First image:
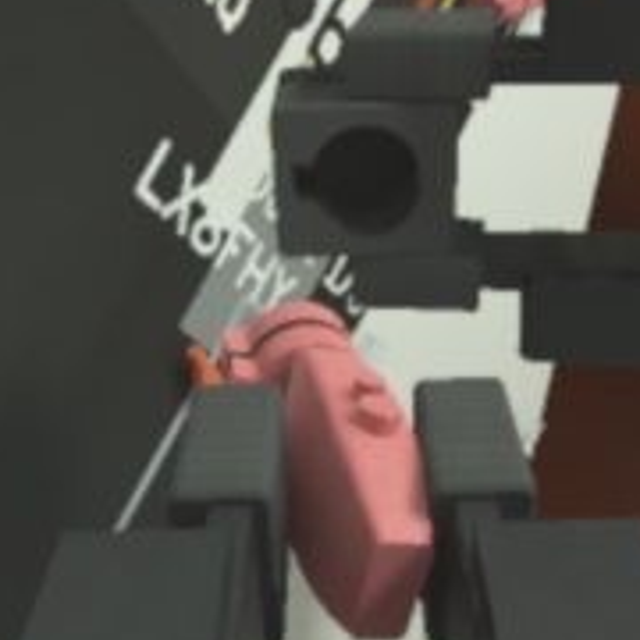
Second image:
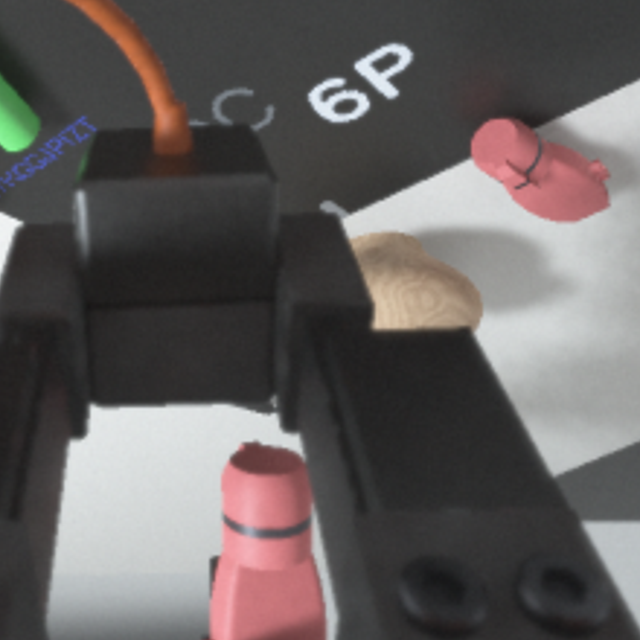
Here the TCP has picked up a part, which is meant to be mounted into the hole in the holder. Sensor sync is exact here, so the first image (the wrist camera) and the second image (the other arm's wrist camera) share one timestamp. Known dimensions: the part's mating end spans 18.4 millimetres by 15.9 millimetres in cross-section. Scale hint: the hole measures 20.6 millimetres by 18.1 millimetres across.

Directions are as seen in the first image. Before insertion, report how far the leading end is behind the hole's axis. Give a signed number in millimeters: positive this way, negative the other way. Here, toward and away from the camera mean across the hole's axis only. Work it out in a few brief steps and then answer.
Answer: The first image: leading end at (291, 344), hole at (365, 183)
The second image: leading end at (266, 460), hole at (180, 353)
Let g be the gap along the axis, d the offset away from the first image's camera, and s the offset to the right in the first image
s ≈ -11.1 mm
In the first image it looks 21.1 mm out along the axis: 0.3 g + 0.95 d + 0.11 s = 21.1
In the second image it looks 19.1 mm out along the axis: 0.88 g - 0.02 d + 0.48 s = 19.1
Solving: g = 28.1 mm, d = 14.6 mm
=> 14.6
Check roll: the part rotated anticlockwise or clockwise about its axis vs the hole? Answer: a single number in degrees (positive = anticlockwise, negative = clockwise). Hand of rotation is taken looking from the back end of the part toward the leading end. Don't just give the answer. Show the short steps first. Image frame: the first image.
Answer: Across its leading end, its midline runs from (240, 338) to (340, 350)
Matched to the hole, that would run from (239, 351) to (341, 338)
So it's rolled about 15° clockwise
=> -15
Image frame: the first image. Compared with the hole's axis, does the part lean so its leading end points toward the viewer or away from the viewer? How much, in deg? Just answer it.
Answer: 1 degree away
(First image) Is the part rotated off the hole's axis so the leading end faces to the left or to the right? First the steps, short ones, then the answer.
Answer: Leading end at (291, 344)
50 mm back along its center line: (375, 554)
If it were straight, that would be at (273, 564)
The difference has a component of 102.3 px to the right
At about 9.86 px/mm, that's 102.3 / 9.86 = 10.4 mm
Its back end leans asin(10.4 / 50) = 12° that way, so its leading end points to the left
=> Left
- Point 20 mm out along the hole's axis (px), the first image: (369, 226)
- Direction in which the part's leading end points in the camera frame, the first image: [-0.20, -0.53, 0.83]
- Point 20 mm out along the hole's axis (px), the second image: (184, 464)
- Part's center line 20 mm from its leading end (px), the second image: (267, 562)
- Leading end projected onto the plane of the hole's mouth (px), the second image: (268, 316)
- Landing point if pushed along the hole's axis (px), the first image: (297, 270)
